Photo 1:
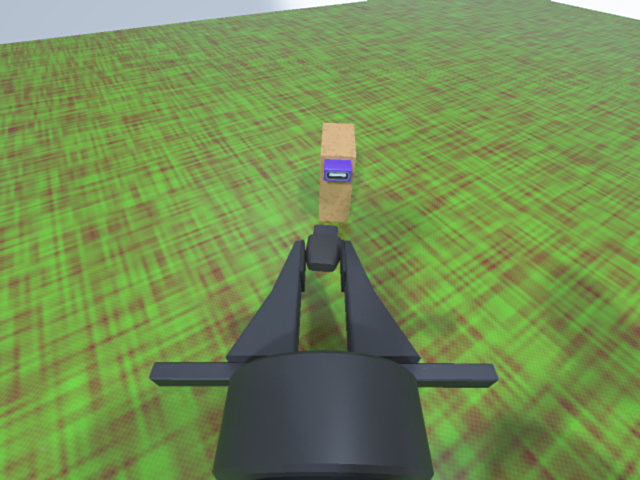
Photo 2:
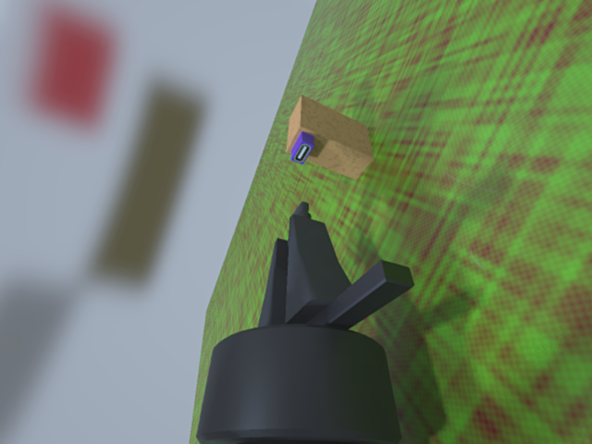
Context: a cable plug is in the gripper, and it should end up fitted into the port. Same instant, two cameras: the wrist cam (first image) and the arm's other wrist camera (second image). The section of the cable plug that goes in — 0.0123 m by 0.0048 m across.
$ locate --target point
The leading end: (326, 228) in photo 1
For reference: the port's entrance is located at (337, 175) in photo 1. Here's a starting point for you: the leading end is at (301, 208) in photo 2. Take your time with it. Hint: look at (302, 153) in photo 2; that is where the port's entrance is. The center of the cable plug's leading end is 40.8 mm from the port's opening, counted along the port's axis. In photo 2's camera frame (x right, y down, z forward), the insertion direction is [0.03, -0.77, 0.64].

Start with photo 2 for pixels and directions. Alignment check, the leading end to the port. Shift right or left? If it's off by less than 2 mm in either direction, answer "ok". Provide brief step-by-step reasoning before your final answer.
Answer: Leading end at (301, 208), port at (302, 153)
Gap along the axis ≈ 40.8 mm
Pushed straight in, it lands at (302, 161)
Its miss has a component of 0.8 px right
Scale that way ≈ 1.58 px/mm
Offset = 0.8 / 1.58 = 0.5 mm
Answer: ok

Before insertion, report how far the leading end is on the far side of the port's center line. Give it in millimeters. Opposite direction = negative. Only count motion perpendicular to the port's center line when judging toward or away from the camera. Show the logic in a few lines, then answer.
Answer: Photo 2: leading end at (301, 208), port at (302, 153)
Photo 1: leading end at (326, 228), port at (337, 175)
Let g be the gap along the axis, d the offset away from photo 2's camera, and s the offset to the right in photo 2
s ≈ 0.5 mm
In photo 2 it looks 29.4 mm out along the axis: 0.6 g + 0.8 d = 29.4
In photo 1 it looks -5.6 mm across the axis (right is positive): -0.93 d + 0.36 s = -5.6
Solving: g = 40.7 mm, d = 6.2 mm
Answer: 6.2
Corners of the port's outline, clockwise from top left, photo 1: (327, 171), (348, 172), (347, 179), (326, 178)
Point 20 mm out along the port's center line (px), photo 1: (337, 197)
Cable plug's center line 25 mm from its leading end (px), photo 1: (321, 265)
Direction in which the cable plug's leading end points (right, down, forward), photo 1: [0.10, -0.72, 0.68]
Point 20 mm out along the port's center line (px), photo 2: (301, 174)
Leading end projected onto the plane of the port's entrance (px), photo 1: (328, 179)

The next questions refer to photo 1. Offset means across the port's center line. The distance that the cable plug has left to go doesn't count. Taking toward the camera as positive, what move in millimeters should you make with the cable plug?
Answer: 2.8 mm

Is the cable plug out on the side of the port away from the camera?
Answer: Yes
